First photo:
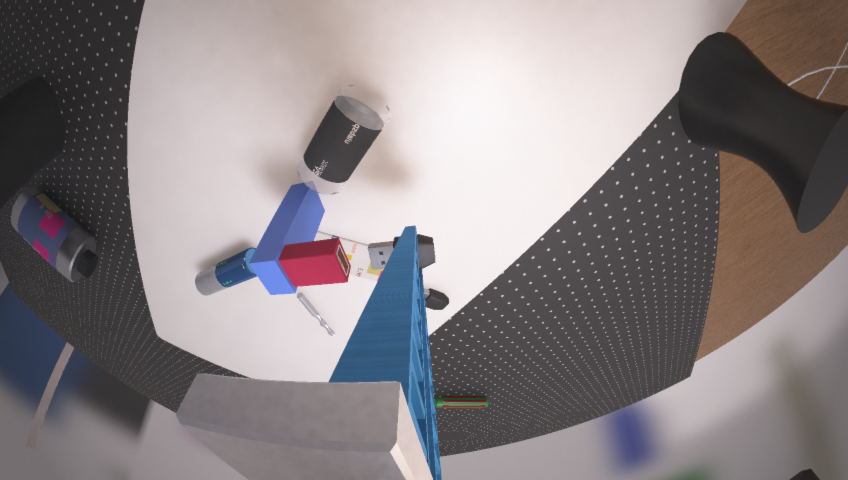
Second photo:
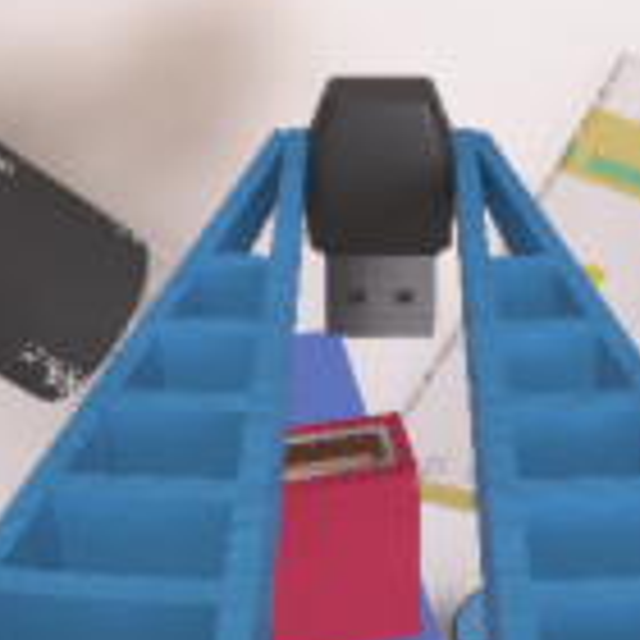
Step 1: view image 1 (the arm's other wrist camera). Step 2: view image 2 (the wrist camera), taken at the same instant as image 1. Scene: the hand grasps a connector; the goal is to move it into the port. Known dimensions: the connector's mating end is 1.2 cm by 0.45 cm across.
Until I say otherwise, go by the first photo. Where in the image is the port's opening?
[342, 260]
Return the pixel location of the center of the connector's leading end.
[370, 256]
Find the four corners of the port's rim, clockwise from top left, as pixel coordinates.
[339, 246], [348, 266], [346, 274], [337, 254]
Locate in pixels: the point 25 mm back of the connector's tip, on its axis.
[424, 251]
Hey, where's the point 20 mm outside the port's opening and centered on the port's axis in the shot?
[387, 255]
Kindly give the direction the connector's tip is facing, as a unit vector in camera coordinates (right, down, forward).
[-0.99, 0.11, 0.06]
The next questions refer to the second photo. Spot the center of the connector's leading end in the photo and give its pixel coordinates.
[380, 326]
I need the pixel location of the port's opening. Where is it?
[327, 453]
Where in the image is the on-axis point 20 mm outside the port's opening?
[318, 308]
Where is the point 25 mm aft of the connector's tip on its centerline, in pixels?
[380, 129]
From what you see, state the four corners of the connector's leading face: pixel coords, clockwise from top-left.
[326, 315], [434, 315], [435, 338], [325, 338]
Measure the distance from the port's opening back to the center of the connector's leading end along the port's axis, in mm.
10 mm
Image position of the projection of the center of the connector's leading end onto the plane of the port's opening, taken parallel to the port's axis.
[382, 391]
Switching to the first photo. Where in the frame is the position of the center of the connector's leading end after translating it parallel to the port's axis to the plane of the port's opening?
[351, 258]
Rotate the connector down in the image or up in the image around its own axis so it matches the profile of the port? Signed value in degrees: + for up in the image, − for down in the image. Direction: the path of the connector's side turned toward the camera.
-12
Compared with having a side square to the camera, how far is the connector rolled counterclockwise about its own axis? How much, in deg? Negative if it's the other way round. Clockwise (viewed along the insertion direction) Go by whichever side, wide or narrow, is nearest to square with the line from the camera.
+31
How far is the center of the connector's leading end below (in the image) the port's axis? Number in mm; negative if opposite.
0
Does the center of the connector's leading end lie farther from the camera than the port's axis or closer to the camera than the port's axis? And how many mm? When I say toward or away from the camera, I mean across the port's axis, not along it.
Farther, 12 mm
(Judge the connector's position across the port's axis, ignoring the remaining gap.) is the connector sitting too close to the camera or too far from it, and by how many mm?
too far from the camera, 12 mm
